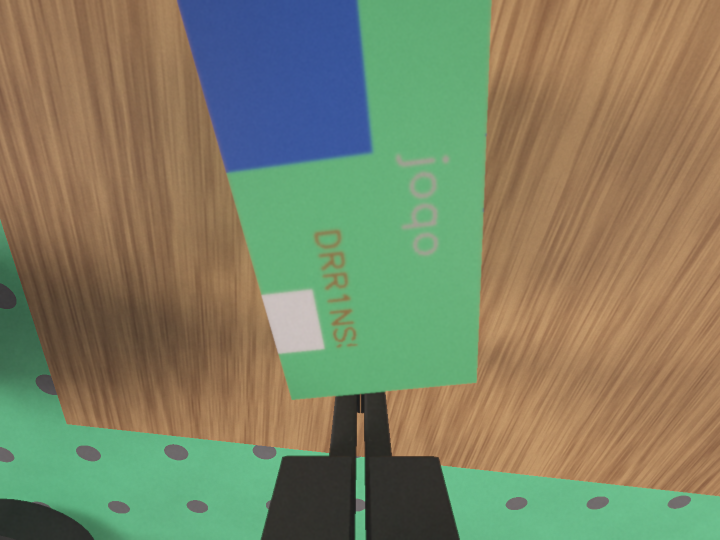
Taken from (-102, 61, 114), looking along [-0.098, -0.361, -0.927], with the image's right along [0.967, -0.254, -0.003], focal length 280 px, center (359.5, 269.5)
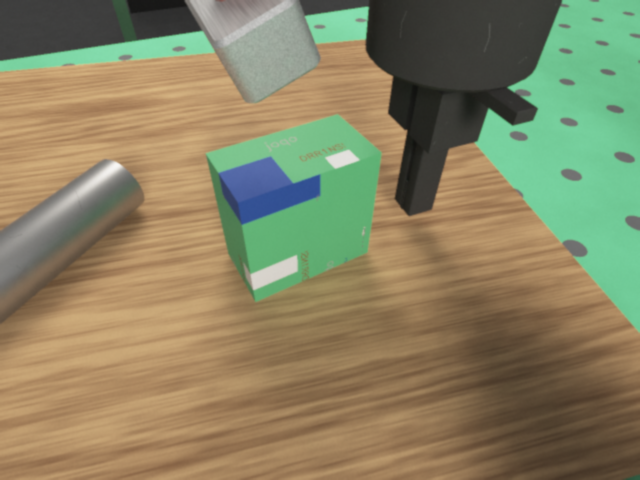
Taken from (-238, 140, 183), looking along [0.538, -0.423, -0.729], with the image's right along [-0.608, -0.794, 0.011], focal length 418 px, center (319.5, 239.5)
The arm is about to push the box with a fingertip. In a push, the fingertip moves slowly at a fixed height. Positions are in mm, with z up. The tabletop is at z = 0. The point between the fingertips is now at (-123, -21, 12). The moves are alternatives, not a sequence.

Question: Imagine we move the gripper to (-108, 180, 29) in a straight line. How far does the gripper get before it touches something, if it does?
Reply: About 24 mm

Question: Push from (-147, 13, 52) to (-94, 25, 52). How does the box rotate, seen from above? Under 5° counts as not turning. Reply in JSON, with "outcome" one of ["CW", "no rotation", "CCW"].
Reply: {"outcome": "CCW"}
